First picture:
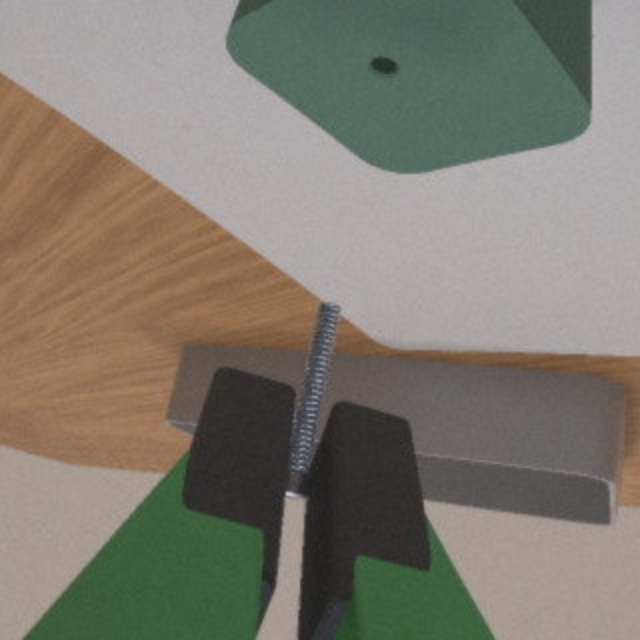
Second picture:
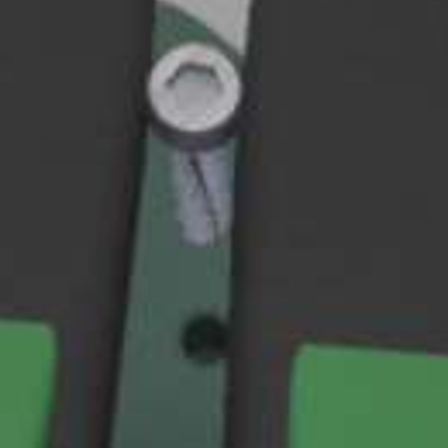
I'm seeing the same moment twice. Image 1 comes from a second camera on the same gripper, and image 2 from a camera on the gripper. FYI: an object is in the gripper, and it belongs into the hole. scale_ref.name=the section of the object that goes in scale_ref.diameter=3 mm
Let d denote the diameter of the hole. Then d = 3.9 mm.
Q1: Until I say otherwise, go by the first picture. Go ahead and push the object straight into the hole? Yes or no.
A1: Yes. It's lined up and straight, so guide it straight in.
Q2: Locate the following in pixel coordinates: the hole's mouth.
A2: [383, 67]
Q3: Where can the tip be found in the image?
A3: [330, 306]
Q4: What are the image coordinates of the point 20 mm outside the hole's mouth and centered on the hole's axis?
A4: [359, 180]
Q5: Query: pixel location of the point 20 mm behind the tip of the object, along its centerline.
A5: [296, 463]
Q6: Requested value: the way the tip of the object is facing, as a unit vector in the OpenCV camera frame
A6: [0.21, -0.96, 0.18]
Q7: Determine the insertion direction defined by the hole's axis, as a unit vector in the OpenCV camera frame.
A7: [0.21, -0.96, 0.18]
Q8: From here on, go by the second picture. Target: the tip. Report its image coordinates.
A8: [203, 219]
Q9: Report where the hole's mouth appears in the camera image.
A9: [206, 338]
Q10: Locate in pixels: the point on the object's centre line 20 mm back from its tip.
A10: [196, 114]
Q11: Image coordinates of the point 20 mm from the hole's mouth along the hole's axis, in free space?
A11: [202, 284]
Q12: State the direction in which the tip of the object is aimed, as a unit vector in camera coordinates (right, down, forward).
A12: [0.02, 0.34, 0.94]
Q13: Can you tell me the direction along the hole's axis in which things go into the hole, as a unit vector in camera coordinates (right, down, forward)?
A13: [0.02, 0.34, 0.94]
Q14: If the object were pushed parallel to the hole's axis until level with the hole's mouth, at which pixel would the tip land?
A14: [210, 341]
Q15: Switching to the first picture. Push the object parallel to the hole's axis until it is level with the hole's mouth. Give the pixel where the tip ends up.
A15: [381, 66]
